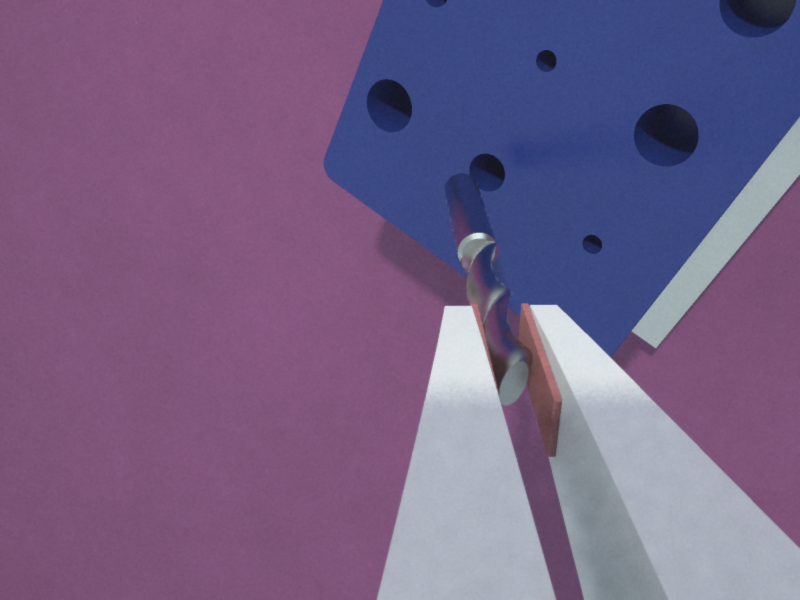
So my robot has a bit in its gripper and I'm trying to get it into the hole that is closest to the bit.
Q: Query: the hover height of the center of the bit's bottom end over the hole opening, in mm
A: 18
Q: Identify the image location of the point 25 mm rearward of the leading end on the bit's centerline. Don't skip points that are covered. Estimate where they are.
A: (470, 224)
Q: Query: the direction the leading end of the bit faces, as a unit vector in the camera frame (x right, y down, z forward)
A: [-0.02, -0.46, 0.89]
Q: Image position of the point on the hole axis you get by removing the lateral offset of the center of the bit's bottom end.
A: (459, 190)
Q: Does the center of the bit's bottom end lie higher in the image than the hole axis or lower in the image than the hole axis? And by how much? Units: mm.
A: 1 mm higher
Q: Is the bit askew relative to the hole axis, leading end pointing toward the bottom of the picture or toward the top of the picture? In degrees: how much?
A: 1 deg up
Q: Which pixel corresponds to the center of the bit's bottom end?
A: (460, 188)
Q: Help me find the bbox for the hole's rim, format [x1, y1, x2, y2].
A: [469, 153, 504, 191]
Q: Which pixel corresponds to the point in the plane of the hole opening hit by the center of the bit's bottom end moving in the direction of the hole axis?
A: (488, 170)
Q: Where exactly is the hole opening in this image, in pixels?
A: (486, 172)
